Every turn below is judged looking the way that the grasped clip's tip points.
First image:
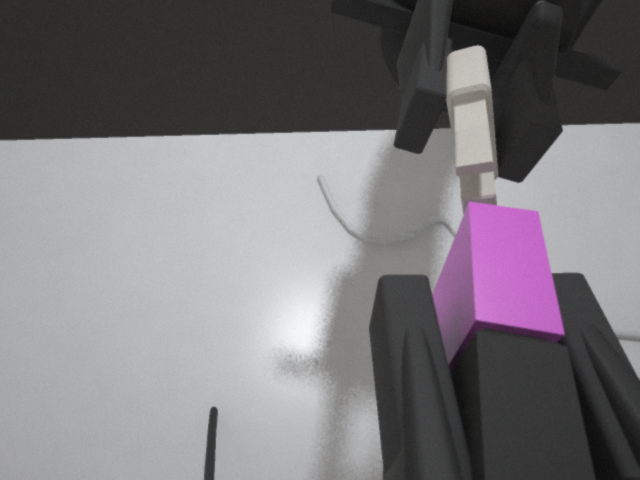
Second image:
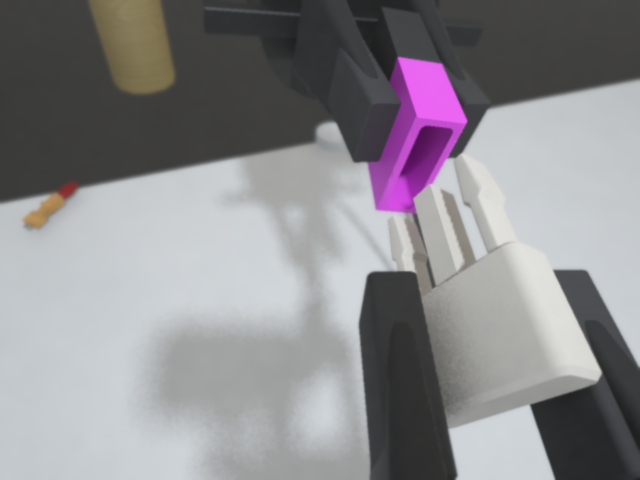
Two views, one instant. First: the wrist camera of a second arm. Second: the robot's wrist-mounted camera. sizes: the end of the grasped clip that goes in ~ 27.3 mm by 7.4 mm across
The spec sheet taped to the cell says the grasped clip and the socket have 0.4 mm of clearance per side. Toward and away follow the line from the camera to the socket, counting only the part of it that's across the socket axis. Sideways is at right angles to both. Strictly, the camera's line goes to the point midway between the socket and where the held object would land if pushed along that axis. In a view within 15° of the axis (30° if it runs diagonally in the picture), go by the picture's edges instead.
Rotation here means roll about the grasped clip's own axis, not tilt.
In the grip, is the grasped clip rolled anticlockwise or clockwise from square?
Clockwise
